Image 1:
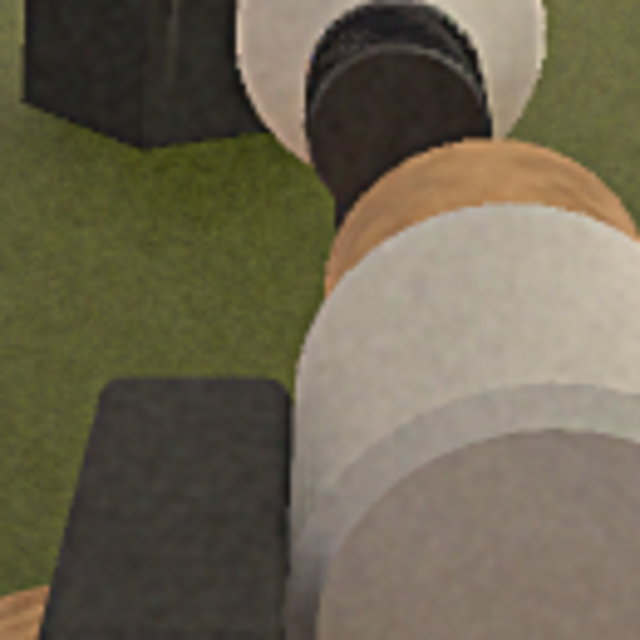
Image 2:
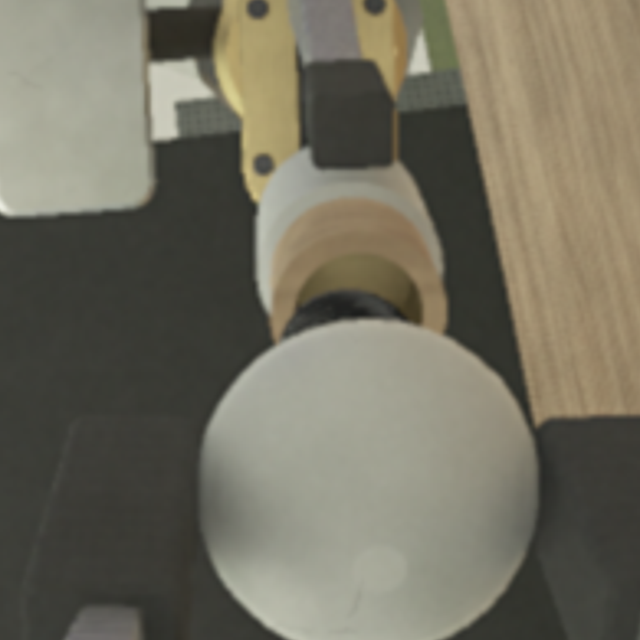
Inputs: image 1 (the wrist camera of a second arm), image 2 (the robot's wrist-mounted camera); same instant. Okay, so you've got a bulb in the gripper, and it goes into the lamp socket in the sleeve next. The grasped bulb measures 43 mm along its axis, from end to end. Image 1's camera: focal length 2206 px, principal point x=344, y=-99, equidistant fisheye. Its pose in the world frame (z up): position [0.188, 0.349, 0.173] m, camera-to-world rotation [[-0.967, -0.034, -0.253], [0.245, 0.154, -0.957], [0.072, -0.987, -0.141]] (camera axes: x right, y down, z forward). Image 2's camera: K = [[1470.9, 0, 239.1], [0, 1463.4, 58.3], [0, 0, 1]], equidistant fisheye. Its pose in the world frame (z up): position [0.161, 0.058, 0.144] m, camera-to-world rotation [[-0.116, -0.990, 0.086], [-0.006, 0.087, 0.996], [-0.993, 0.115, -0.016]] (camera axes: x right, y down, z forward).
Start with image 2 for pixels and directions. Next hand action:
Shift the bulb 1.9 mm right and 5.3 mm away from the camera. Then slide it straight in.

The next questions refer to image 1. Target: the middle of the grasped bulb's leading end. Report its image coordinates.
x=398, y=135

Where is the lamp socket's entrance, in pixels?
x=487, y=294

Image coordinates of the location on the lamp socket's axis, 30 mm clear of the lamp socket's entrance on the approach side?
x=462, y=150

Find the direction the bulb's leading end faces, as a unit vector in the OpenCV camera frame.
[0.00, 0.19, -0.98]

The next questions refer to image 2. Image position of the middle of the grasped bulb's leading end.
x=346, y=352

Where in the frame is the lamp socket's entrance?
x=358, y=314

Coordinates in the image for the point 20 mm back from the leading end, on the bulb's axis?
x=359, y=435

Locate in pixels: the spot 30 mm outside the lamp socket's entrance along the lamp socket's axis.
x=378, y=417

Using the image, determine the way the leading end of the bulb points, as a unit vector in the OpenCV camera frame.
[0.01, -0.16, 0.99]

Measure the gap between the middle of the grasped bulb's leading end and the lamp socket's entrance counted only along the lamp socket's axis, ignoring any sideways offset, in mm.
25.1

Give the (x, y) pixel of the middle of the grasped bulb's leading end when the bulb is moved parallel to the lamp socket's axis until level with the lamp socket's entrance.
x=334, y=274

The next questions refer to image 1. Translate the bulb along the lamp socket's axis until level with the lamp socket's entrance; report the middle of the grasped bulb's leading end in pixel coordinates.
x=408, y=254
